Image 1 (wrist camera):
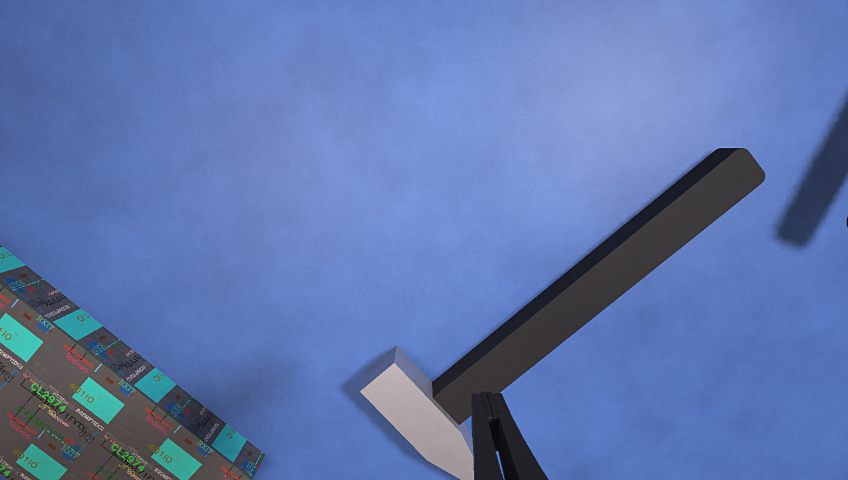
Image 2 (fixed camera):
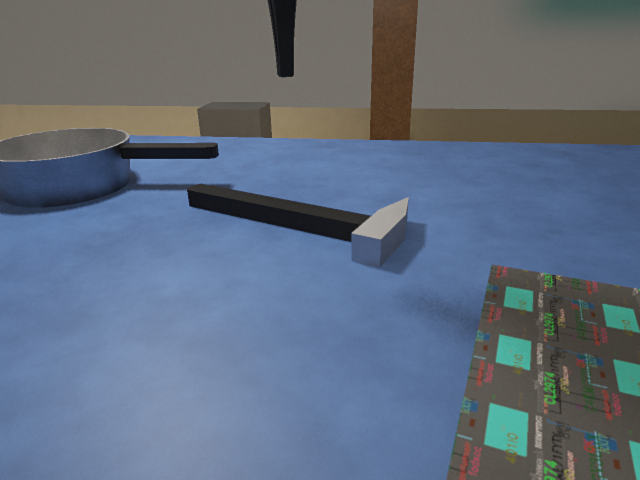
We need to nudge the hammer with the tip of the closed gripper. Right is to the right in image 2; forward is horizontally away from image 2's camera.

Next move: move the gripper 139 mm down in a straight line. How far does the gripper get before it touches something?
All the way
